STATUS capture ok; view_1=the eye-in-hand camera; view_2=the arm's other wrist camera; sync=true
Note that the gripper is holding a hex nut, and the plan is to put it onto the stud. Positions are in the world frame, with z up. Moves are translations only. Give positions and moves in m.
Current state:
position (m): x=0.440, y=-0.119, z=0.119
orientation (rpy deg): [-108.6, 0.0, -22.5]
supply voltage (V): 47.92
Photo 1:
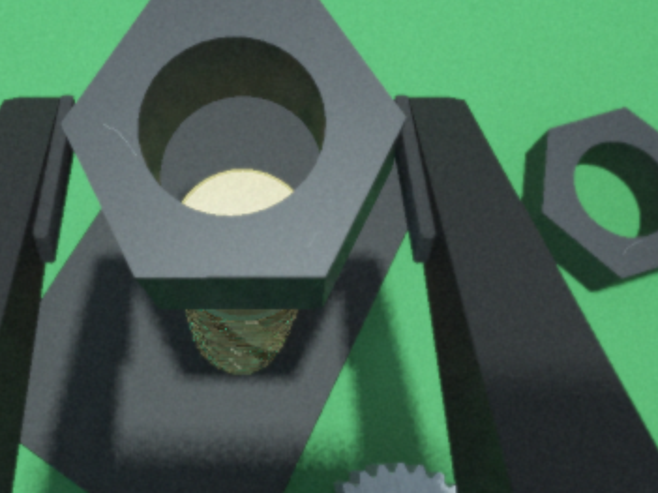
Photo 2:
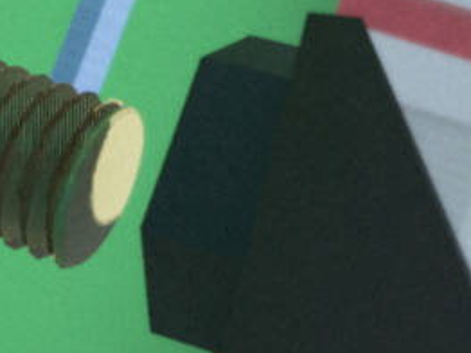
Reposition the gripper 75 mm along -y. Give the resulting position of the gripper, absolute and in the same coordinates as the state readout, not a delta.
x=0.440, y=-0.194, z=0.119

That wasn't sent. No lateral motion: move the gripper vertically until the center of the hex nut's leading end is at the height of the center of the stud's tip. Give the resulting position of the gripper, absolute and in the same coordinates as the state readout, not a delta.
x=0.440, y=-0.119, z=0.108

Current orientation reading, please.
[-108.6, 0.0, -22.5]
